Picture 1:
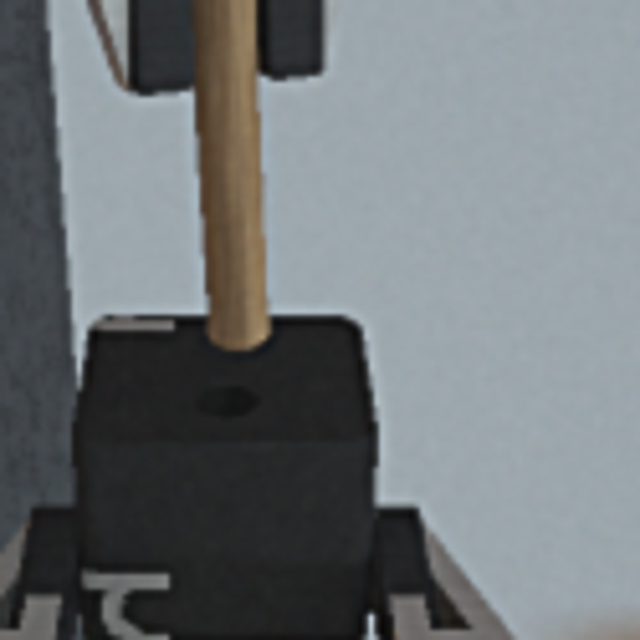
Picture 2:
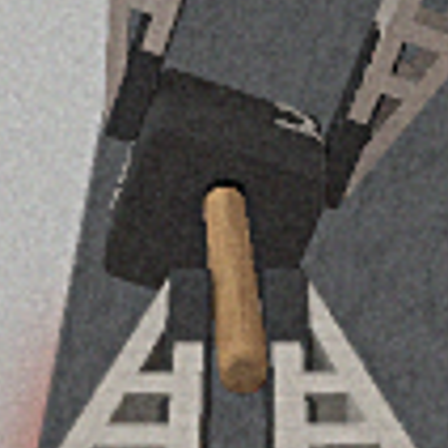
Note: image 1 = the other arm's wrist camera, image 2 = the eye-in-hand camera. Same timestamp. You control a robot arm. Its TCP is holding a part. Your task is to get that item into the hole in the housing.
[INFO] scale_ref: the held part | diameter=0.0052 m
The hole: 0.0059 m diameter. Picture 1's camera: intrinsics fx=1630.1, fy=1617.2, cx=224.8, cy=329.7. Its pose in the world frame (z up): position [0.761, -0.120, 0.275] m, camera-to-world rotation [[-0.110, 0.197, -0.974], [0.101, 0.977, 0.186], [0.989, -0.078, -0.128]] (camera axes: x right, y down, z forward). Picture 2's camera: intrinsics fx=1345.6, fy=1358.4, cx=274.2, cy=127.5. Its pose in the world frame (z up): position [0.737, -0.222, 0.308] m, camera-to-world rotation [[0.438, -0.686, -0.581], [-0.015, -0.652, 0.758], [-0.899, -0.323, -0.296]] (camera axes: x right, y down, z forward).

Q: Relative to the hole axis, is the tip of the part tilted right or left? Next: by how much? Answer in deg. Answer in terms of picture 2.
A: 3° left
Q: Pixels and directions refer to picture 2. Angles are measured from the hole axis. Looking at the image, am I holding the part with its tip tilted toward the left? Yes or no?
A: Yes
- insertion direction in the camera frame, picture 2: [-0.02, -0.38, 0.92]
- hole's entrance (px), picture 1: (226, 401)
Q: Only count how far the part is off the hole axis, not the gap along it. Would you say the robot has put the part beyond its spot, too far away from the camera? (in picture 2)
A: No
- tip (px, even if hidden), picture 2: (224, 203)
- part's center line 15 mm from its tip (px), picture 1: (230, 181)
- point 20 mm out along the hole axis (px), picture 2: (224, 265)
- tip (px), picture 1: (239, 338)
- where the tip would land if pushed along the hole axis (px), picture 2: (224, 178)
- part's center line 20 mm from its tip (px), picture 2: (232, 273)
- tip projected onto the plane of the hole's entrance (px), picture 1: (238, 415)
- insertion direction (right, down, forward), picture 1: [0.00, 0.88, 0.47]
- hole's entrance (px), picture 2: (226, 196)
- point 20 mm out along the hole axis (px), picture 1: (226, 197)
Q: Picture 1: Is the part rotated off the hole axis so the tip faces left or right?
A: right
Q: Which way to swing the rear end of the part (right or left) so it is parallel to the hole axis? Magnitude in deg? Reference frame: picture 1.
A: 3° right
